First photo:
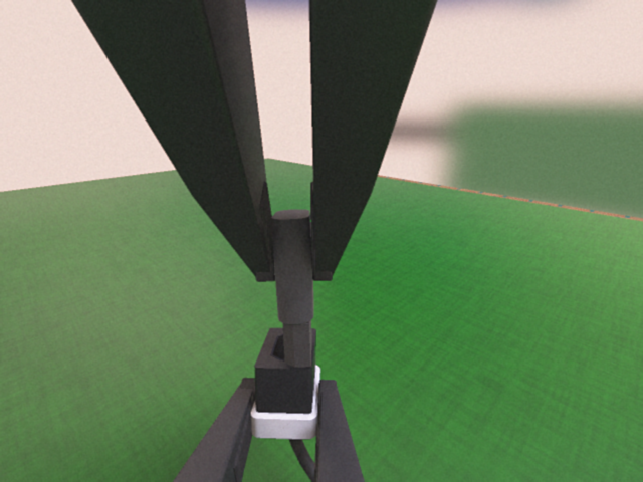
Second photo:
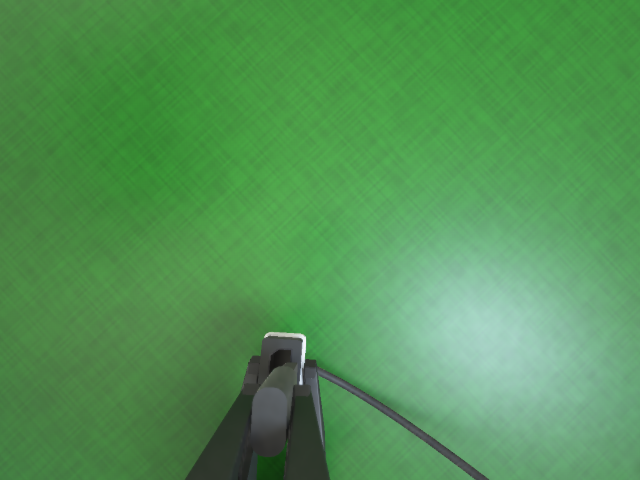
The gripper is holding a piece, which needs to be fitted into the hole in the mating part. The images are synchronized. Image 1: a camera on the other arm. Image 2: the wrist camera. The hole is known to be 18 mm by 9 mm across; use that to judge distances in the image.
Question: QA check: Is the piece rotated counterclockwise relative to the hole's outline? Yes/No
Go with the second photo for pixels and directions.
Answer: Yes
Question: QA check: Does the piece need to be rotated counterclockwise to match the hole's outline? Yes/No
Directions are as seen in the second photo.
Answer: No
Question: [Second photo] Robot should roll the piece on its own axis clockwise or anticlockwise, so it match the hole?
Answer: clockwise
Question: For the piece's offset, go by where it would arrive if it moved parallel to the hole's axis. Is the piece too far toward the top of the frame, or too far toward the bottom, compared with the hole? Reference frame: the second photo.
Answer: Too far toward the bottom
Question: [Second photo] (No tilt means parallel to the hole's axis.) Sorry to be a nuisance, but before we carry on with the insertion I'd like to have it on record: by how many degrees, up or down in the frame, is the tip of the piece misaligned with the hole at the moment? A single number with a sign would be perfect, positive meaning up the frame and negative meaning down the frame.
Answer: +2°
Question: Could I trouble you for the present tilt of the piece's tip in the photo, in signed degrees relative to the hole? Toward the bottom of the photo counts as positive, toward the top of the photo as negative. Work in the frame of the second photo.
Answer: -2°
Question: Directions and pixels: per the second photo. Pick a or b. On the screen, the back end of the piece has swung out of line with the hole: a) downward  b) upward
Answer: a
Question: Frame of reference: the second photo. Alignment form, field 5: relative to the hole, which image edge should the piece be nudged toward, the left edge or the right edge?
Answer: Left edge
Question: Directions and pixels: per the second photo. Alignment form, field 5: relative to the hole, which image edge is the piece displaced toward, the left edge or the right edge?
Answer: Right edge
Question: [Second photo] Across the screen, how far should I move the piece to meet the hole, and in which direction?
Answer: 3.8 mm to the left
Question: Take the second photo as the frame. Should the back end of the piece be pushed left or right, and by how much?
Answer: Right, 2°
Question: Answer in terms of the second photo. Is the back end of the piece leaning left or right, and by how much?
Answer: Left, 2°
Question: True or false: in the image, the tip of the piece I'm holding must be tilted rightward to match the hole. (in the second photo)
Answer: False
